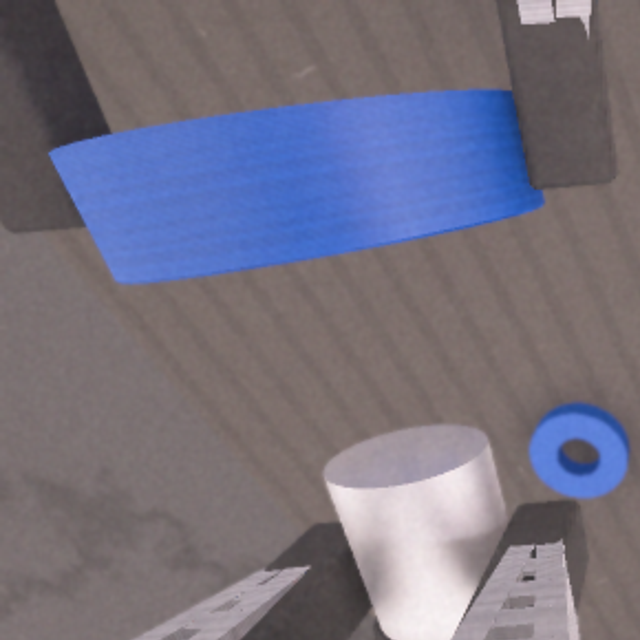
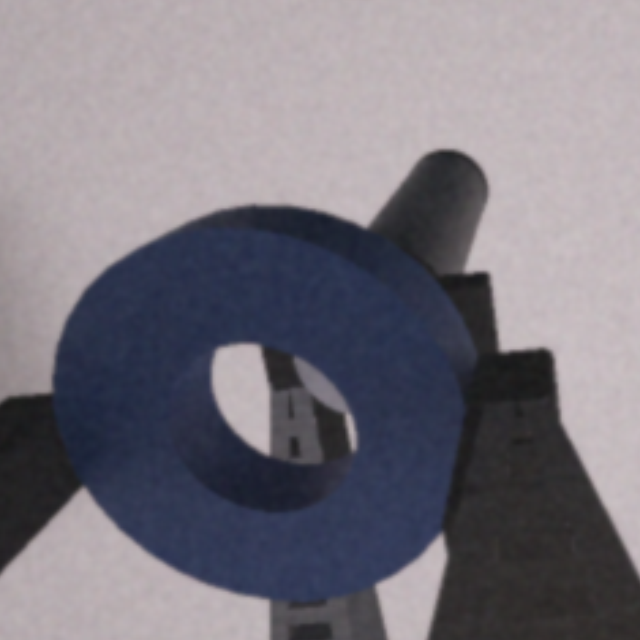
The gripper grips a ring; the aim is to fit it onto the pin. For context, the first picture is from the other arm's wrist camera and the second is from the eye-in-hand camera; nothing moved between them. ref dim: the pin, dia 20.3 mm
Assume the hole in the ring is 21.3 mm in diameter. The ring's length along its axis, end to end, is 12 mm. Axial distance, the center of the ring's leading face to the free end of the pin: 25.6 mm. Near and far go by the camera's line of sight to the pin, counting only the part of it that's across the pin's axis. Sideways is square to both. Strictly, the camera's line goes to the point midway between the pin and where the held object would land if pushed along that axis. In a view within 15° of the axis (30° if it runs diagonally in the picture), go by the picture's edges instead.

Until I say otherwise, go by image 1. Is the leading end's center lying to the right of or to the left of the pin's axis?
Right
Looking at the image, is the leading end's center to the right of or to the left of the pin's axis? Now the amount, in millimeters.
0.9 mm right
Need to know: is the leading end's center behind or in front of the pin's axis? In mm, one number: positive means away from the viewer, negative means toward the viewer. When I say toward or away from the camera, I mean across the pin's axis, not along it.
6.5
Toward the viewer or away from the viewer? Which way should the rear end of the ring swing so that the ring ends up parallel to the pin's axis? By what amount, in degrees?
2° toward
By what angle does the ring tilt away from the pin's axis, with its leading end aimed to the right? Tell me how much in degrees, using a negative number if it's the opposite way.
3
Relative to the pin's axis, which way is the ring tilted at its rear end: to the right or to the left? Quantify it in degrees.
3° left
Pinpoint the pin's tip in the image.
(408, 453)
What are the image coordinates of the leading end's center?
(349, 237)
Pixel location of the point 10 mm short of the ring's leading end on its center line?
(315, 144)
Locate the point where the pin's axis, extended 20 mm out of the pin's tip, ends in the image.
(358, 295)
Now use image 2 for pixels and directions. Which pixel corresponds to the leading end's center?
(297, 389)
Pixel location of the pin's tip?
(360, 357)
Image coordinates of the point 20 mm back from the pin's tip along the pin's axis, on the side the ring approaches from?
(330, 413)
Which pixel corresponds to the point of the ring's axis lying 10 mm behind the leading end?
(268, 424)
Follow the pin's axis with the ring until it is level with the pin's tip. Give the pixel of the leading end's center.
(341, 320)
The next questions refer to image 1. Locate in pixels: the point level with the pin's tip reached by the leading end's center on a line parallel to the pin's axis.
(410, 436)
